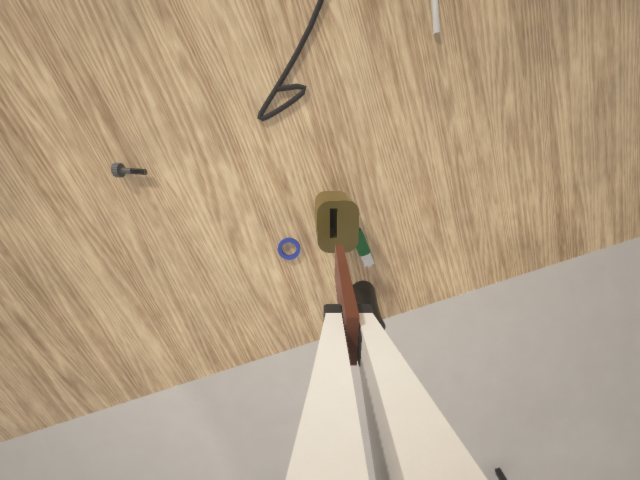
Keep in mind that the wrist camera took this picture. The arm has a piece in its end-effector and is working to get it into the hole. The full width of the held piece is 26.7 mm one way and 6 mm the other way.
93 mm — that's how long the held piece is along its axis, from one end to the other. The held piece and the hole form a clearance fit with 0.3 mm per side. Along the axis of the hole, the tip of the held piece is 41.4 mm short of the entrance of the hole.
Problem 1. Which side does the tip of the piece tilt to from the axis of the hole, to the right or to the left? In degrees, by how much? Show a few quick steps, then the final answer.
Tip at (338,260)
50 mm back along its center line: (344,294)
If it were straight, that would be at (348,292)
The difference has a component of 4.4 px to the left
At about 1.68 px/mm, that's 4.4 / 1.68 = 2.6 mm
Its rear end leans asin(2.6 / 50) = 3° that way, so its tip points to the right
Final answer: 3 degrees right

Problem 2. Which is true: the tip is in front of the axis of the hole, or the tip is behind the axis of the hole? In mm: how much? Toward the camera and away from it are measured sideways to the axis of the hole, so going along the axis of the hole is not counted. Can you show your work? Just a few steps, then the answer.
Tip at (338,260), hole at (333,223)
Gap along the axis ≈ 41.4 mm
Pushed straight in, it lands at (333,243)
Its miss has a component of 19.2 px away from the viewer
Scale that way ≈ 1.07 px/mm
Offset = 19.2 / 1.07 = 17.9 mm
Final answer: 17.9 mm behind
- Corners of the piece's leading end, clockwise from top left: (335,244), (343,244), (342,276), (334,276)
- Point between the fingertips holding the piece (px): (347,317)
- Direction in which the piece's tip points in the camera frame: [0.00, -0.33, 0.94]
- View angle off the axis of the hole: 15 degrees
